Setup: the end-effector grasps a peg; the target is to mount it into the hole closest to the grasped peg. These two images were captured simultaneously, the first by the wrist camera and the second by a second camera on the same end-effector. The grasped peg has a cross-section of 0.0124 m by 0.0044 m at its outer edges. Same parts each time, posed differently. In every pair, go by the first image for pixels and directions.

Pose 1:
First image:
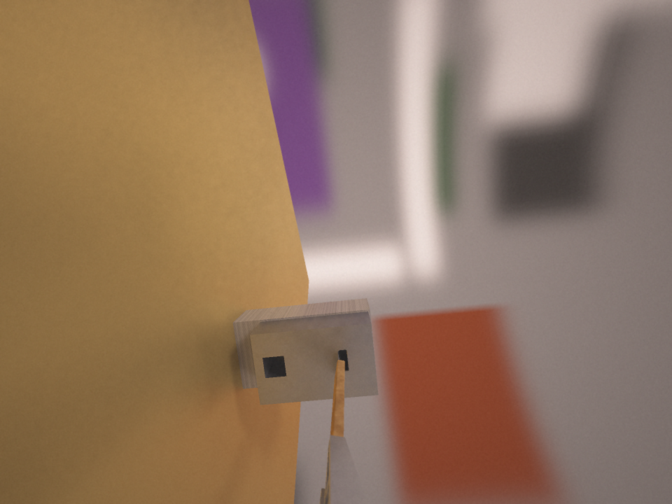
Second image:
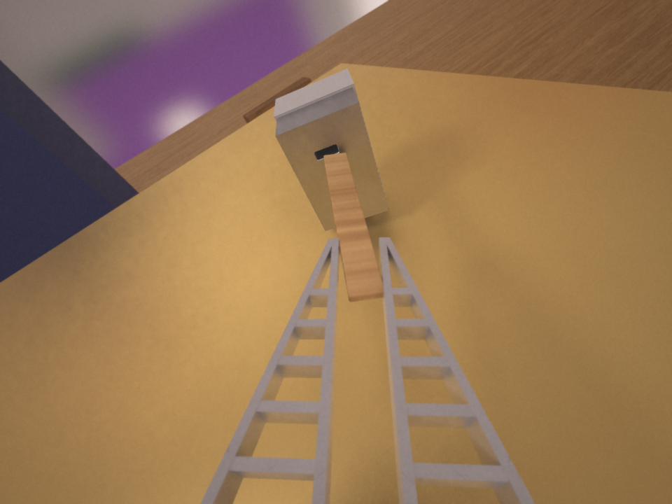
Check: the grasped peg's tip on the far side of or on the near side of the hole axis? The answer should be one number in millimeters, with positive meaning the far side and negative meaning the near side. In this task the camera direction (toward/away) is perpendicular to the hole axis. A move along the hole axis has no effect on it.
4

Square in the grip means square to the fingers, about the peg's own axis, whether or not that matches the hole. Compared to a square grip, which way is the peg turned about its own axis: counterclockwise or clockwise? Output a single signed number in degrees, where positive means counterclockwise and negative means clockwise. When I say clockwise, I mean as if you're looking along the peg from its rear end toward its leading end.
-0.1
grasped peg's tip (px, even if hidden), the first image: [339, 369]
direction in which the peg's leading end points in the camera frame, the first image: [0.04, -0.13, 0.99]

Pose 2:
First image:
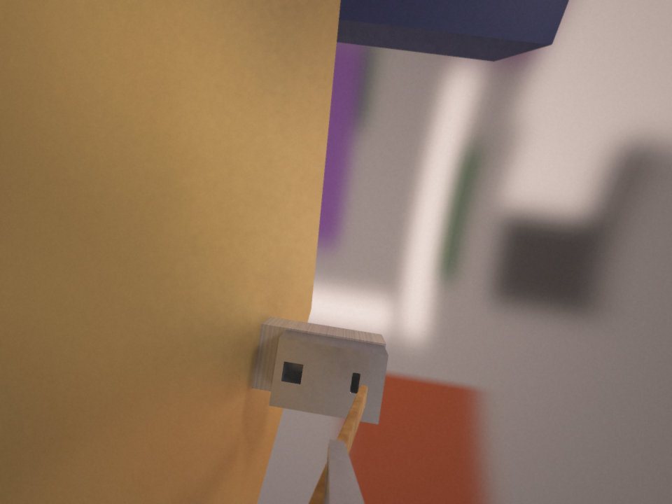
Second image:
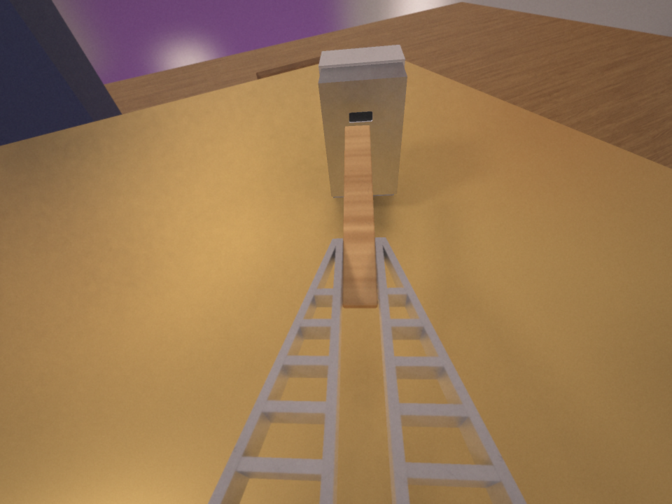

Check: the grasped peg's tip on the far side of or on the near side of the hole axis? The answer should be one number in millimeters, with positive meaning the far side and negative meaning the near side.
-1

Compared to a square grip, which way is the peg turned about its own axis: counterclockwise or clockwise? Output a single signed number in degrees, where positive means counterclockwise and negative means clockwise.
0.0
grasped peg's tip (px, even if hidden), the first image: [362, 395]
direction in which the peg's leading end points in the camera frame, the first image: [0.25, 0.06, 0.97]
